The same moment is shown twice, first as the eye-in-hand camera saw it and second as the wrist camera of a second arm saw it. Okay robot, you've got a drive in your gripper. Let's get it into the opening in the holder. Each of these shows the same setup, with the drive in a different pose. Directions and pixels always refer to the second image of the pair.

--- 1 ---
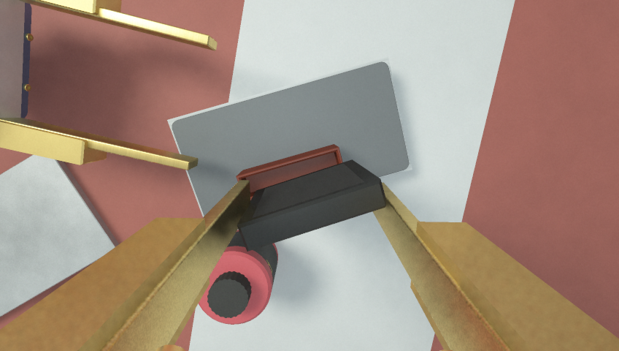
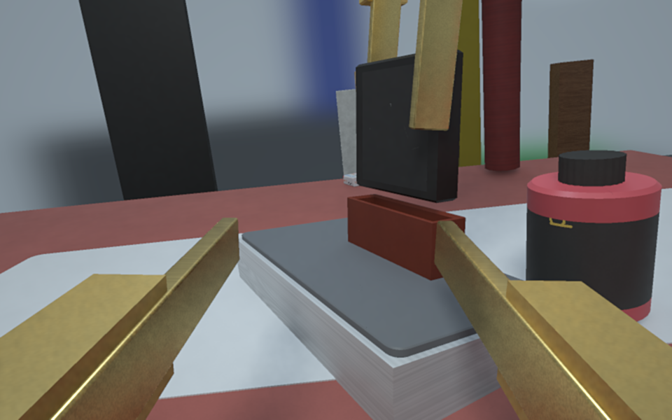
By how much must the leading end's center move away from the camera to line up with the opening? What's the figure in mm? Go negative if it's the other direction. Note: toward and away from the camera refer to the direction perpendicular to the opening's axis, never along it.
-12
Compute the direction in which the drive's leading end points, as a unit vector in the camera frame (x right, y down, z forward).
[0.02, 0.98, 0.21]
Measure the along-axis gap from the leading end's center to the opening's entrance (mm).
5 mm

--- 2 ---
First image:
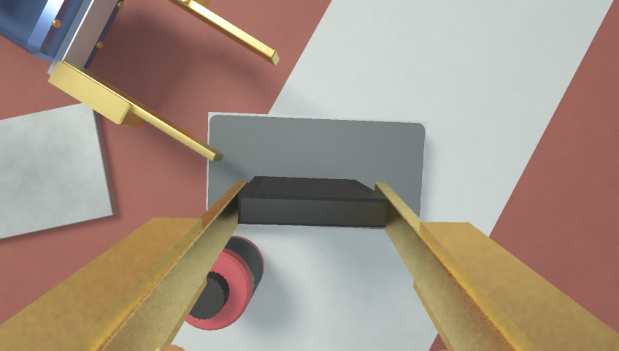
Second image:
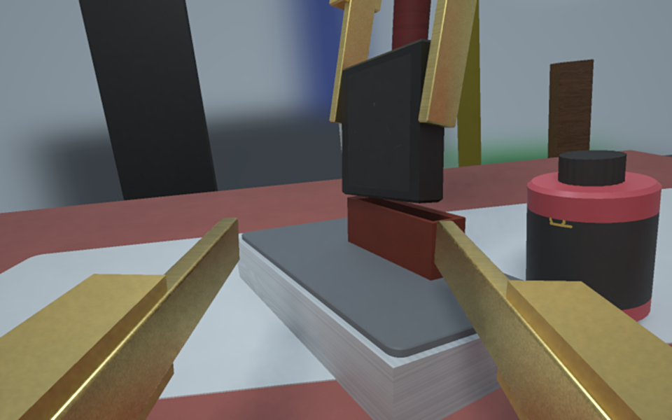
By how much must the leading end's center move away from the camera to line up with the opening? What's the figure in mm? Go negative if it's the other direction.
5
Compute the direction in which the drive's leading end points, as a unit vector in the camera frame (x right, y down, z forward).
[0.00, 0.99, 0.11]
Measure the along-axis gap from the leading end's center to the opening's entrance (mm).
5 mm

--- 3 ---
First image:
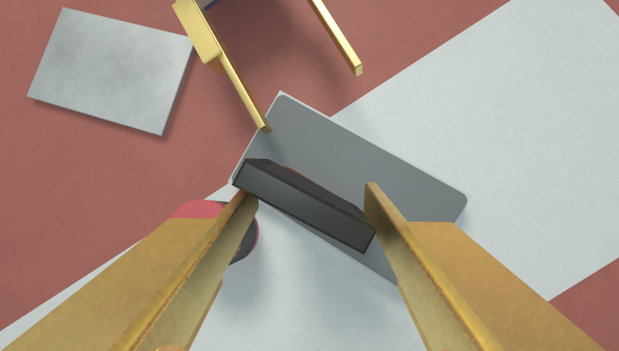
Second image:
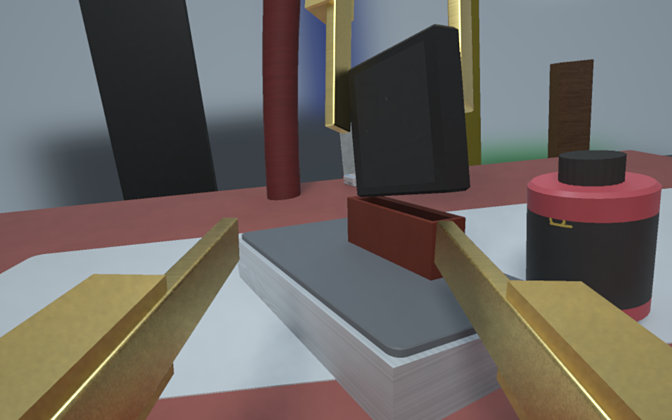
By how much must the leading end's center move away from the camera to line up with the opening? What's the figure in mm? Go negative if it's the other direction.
12
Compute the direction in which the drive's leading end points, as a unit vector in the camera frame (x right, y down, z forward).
[0.09, 0.99, 0.05]
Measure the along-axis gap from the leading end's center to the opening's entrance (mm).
8 mm

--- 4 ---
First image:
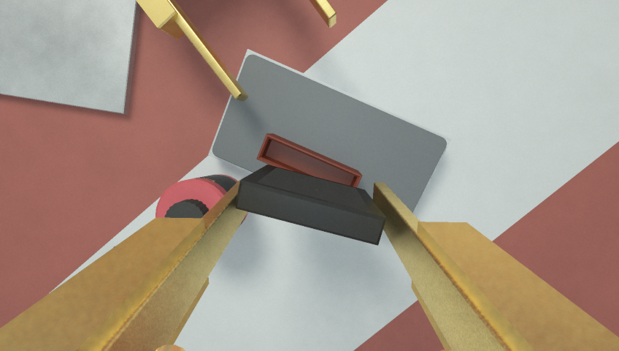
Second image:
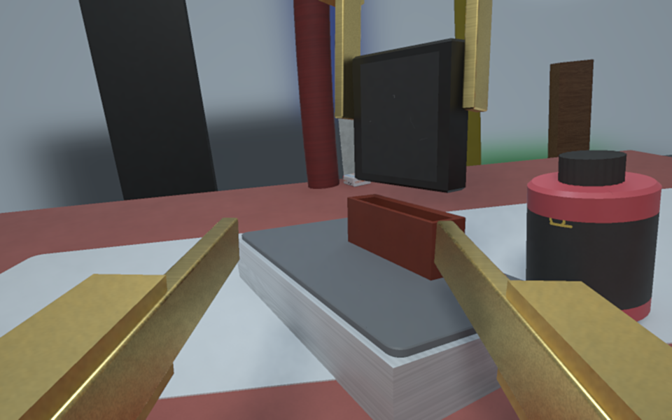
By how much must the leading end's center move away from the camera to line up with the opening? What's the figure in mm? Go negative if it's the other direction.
-12
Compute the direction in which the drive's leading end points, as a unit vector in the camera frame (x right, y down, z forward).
[0.03, 0.98, 0.21]
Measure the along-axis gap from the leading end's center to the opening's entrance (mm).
9 mm
